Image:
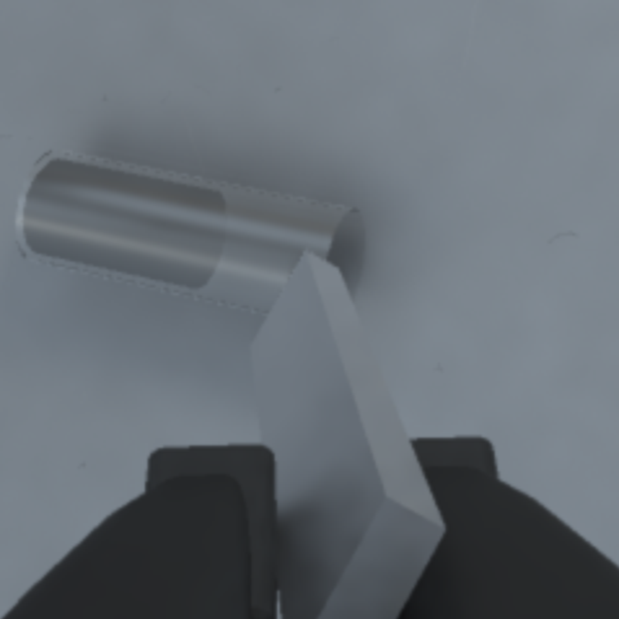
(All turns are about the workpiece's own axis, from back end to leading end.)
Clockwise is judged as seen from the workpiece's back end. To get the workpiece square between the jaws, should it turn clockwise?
no
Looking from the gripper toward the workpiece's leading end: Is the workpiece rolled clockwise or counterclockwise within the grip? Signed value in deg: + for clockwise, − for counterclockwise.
31
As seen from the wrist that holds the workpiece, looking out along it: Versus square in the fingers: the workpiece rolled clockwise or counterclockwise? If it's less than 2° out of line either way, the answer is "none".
clockwise
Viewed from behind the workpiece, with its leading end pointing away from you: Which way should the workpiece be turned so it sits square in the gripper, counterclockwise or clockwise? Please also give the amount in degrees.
counterclockwise, 31°
